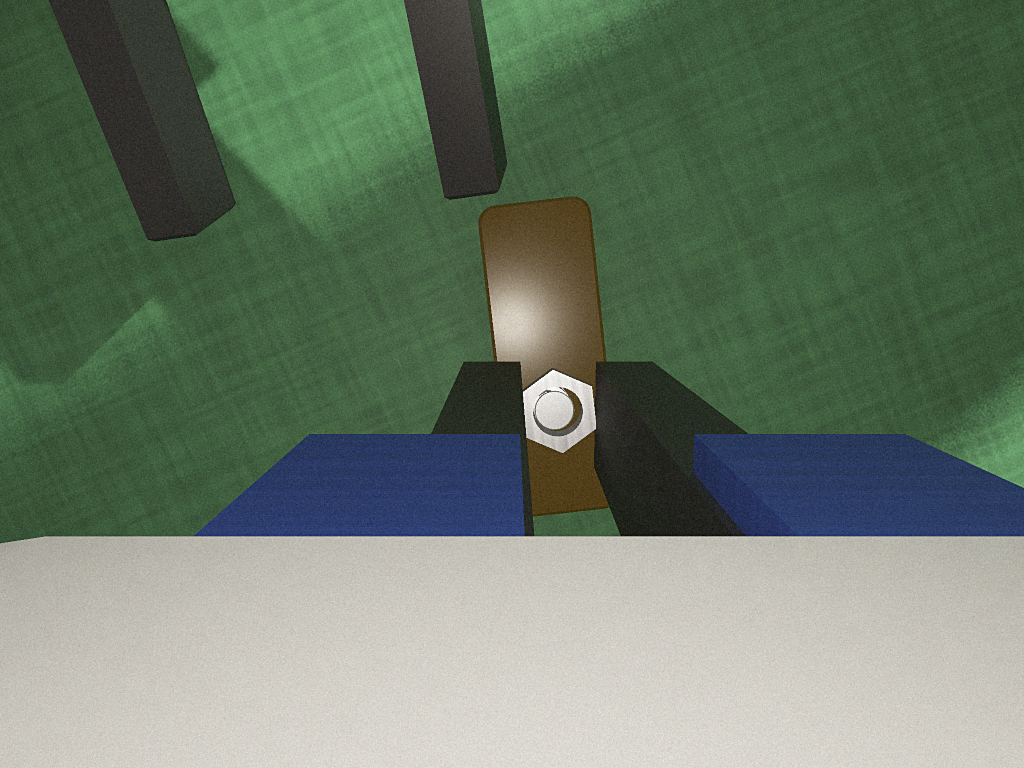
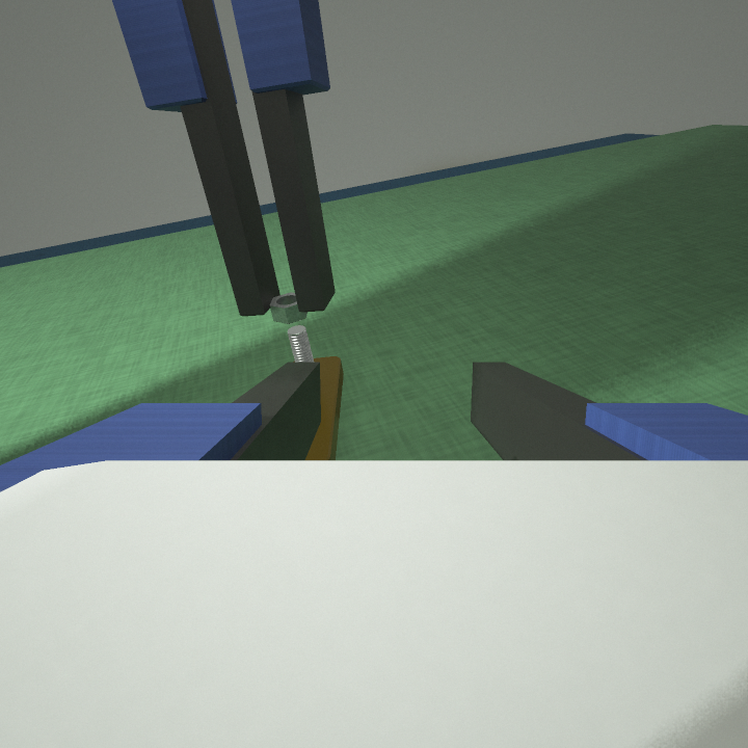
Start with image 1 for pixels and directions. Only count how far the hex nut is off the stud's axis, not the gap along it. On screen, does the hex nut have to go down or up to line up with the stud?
Down
